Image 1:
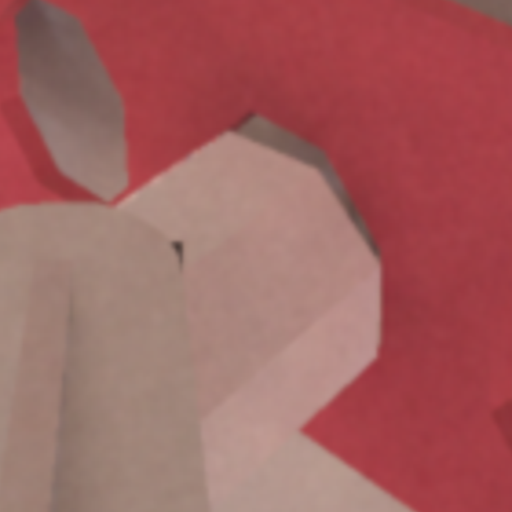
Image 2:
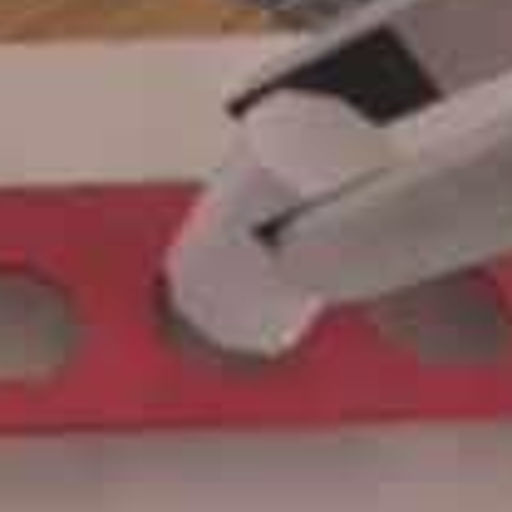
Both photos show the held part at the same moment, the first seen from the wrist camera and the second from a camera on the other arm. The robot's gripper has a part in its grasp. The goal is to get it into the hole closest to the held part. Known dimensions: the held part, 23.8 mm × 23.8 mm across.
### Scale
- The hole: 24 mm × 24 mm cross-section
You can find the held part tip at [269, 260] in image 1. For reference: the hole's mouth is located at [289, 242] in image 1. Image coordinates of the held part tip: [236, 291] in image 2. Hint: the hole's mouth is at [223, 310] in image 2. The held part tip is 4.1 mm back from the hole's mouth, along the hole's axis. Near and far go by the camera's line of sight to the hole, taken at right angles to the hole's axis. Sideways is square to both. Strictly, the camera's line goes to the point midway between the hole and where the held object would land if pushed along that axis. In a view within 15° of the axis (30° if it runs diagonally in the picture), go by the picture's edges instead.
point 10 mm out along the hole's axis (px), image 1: [208, 285]
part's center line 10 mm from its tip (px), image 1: [202, 314]
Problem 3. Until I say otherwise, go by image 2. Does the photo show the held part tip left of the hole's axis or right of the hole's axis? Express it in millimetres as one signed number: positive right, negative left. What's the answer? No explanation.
1
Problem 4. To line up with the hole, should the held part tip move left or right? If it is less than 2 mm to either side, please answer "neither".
neither
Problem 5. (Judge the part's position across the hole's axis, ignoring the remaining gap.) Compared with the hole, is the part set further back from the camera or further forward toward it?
Further back
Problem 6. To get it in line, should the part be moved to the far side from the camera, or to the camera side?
To the camera side, 1 mm.
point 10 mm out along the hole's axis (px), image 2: [233, 274]
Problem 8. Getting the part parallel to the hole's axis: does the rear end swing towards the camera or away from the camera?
towards
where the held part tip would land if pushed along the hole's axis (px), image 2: [232, 306]
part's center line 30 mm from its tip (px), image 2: [309, 174]
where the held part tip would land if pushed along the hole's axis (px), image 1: [301, 243]
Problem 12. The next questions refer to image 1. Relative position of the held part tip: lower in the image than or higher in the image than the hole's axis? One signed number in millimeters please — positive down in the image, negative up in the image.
1
